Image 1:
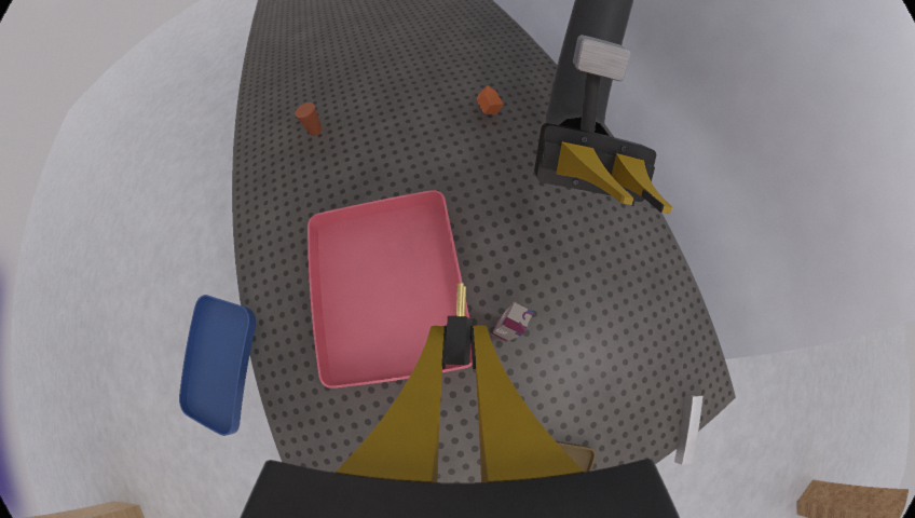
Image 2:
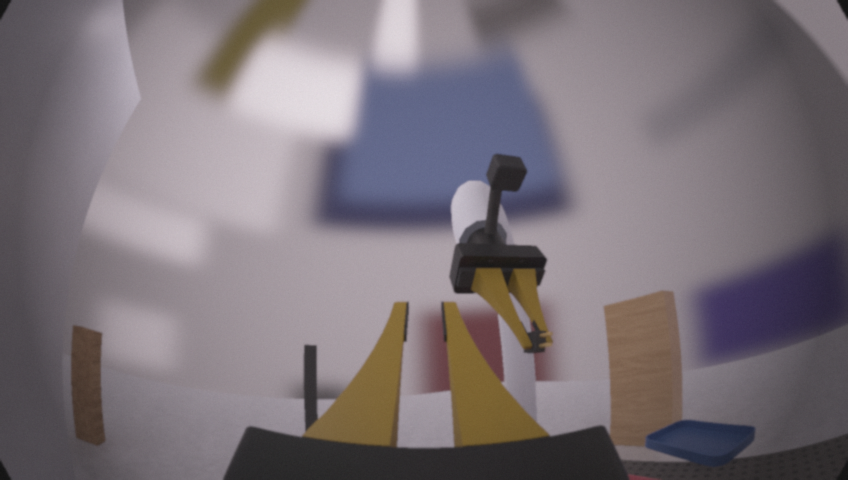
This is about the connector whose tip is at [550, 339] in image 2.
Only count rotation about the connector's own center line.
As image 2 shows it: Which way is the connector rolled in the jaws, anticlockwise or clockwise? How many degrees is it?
clockwise, 10 degrees
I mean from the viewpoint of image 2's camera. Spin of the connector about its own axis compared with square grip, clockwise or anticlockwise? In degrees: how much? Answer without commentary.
clockwise, 10 degrees
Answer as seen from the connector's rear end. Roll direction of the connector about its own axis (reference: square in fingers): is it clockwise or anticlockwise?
anticlockwise
